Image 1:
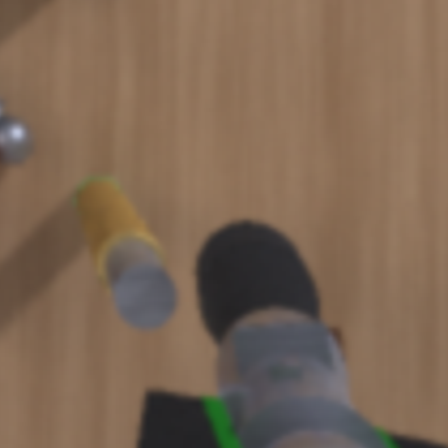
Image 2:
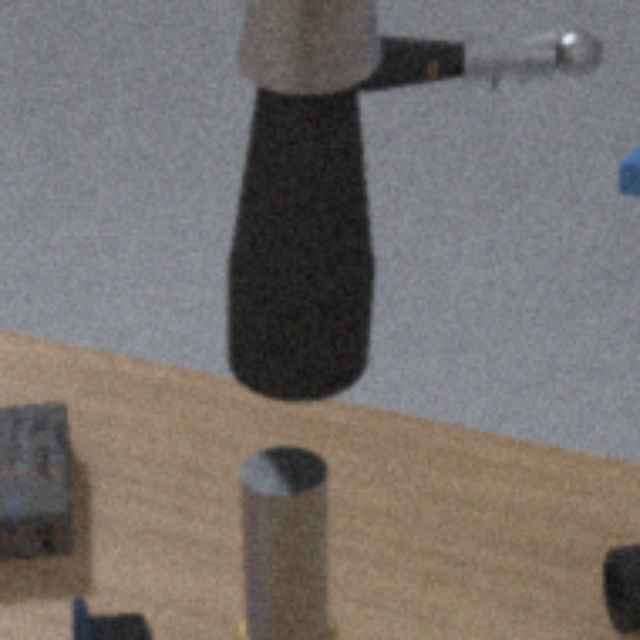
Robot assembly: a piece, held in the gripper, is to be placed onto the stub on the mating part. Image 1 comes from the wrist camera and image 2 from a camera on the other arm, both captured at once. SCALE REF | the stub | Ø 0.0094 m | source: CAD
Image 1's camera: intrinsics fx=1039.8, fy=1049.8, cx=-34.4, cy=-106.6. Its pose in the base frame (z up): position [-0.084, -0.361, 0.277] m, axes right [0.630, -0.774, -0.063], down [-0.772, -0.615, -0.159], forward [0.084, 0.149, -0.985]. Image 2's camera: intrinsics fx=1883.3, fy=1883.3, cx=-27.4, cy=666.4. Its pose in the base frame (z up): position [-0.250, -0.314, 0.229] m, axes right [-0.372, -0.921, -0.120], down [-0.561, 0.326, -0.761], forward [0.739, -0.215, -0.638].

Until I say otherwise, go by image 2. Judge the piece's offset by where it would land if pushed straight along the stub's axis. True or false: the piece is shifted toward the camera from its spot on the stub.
False
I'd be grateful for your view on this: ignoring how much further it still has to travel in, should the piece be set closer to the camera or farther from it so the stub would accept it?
closer
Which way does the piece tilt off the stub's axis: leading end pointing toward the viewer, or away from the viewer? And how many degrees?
away, 8°
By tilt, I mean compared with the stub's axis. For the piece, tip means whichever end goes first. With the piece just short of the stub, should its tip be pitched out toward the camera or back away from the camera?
Out toward the camera
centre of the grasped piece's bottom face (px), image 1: (249, 275)
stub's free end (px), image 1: (145, 296)
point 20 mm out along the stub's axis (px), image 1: (162, 330)
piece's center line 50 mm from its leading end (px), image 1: (295, 421)
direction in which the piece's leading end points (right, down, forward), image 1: [0.18, 0.07, 0.98]
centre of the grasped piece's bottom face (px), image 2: (297, 358)
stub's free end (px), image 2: (283, 470)
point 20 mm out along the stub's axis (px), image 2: (280, 307)
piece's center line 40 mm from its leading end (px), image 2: (309, 34)
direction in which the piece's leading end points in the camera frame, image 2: [0.10, 0.66, 0.74]
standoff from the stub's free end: 0.47 cm
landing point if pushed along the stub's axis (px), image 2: (298, 394)
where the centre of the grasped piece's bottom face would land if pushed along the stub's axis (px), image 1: (243, 269)
